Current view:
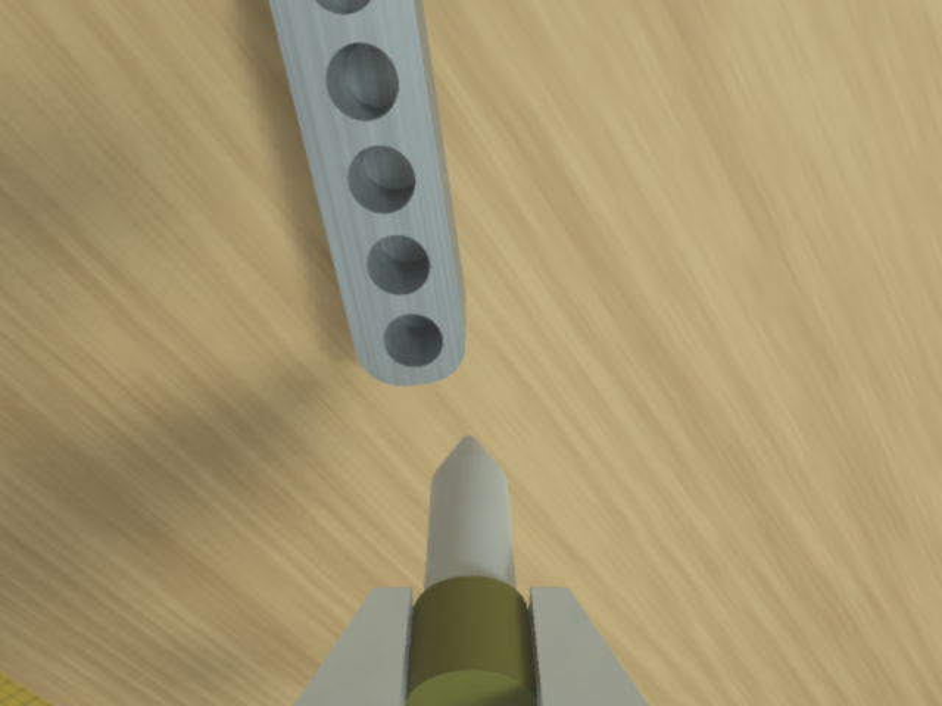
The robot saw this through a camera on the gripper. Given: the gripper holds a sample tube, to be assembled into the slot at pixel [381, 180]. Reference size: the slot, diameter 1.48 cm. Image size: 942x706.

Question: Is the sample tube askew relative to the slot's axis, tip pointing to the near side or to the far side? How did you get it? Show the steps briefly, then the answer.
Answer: Tip at (468, 442)
30 mm back along its center line: (470, 568)
If it were straight, that would be at (468, 561)
The difference has a component of 6.1 px to the far side
At about 4.93 px/mm, that's 6.1 / 4.93 = 1.2 mm
Its back end leans asin(1.2 / 30) = 2° that way, so its tip points to the near side
Answer: near side
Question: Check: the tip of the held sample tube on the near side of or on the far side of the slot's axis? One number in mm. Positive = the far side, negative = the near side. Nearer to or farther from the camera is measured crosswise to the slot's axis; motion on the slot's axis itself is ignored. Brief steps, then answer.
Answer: Tip at (468, 442), slot at (381, 180)
Gap along the axis ≈ 40.5 mm
Pushed straight in, it lands at (469, 345)
Its miss has a component of 146.1 px to the far side
Scale that way ≈ 4.05 px/mm
Offset = 146.1 / 4.05 = 36.1 mm
Answer: 36.1
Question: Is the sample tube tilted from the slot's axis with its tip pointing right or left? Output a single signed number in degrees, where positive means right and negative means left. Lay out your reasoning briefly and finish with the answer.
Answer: Tip at (468, 442)
30 mm back along its center line: (470, 568)
If it were straight, that would be at (468, 561)
The difference has a component of 3.4 px right
At about 6.63 px/mm, that's 3.4 / 6.63 = 0.5 mm
Its back end leans asin(0.5 / 30) = 1° that way, so its tip points left
Answer: -1
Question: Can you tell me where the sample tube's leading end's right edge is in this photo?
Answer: (477, 443)
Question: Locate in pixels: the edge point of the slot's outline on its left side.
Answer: (347, 173)
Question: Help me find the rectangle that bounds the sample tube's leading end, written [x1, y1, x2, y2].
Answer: [460, 435, 477, 449]
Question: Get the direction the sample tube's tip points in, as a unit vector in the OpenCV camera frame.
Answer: [-0.01, -0.51, 0.86]
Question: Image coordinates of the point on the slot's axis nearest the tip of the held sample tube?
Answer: (350, 237)
